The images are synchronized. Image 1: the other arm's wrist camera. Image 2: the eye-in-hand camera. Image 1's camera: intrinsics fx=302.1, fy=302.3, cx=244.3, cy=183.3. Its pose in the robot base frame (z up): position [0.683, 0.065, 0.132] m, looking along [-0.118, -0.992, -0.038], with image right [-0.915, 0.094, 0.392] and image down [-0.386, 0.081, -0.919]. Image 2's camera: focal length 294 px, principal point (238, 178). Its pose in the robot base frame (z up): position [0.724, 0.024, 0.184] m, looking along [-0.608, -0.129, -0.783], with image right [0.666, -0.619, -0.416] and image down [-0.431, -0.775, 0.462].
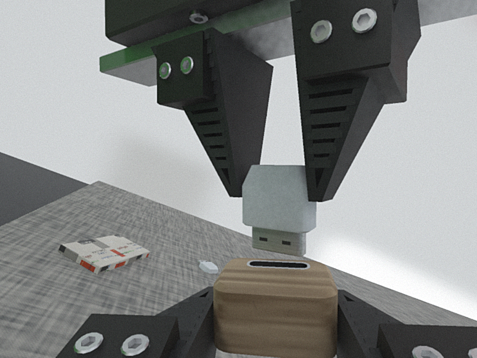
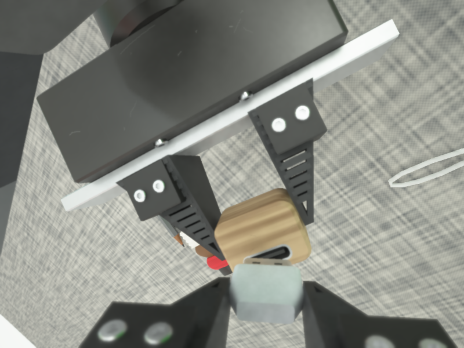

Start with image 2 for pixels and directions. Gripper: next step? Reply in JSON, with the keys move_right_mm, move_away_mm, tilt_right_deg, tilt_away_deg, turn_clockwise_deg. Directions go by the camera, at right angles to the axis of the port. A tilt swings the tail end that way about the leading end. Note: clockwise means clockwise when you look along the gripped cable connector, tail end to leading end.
{"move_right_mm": 0.0, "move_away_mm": 0.0, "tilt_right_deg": 1, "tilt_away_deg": 2, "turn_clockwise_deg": -24}
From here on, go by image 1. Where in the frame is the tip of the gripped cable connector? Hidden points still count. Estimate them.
(278, 250)
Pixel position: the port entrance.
(278, 264)
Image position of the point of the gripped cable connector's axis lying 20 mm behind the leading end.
(278, 180)
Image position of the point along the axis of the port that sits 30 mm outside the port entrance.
(278, 159)
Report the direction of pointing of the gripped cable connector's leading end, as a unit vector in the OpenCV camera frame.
[0.01, 1.00, 0.10]
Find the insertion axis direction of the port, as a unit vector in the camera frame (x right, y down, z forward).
[0.00, 1.00, 0.06]
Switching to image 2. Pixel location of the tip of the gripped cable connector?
(267, 264)
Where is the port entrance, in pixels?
(267, 257)
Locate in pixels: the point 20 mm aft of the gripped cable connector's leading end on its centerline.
(265, 302)
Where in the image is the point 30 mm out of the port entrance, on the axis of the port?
(266, 319)
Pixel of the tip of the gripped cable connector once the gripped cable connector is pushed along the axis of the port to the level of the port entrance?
(267, 257)
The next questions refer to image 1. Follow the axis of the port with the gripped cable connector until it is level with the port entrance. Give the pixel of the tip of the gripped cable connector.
(277, 264)
